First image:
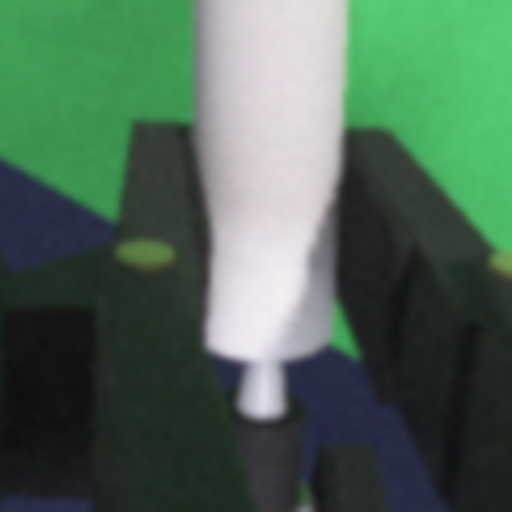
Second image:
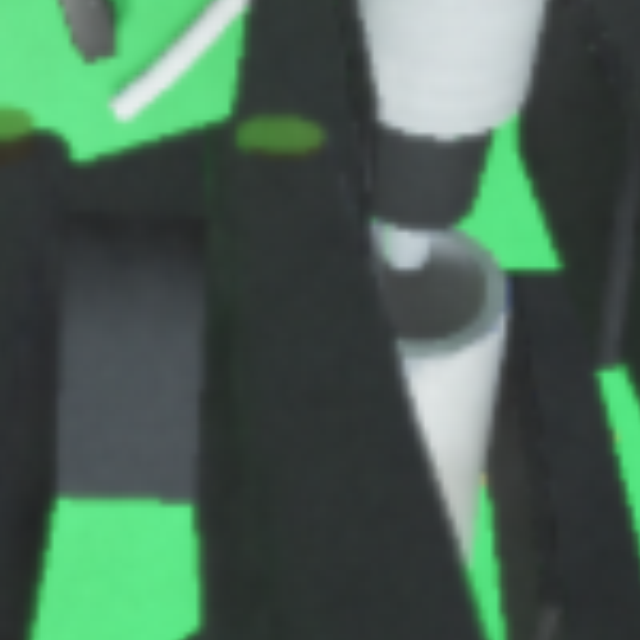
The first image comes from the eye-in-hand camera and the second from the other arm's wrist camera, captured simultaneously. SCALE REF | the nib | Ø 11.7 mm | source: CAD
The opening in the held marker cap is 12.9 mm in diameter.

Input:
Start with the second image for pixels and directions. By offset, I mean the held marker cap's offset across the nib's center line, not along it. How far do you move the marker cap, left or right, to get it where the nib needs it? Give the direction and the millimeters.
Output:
1.0 mm left

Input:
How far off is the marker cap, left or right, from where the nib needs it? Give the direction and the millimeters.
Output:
1.0 mm right
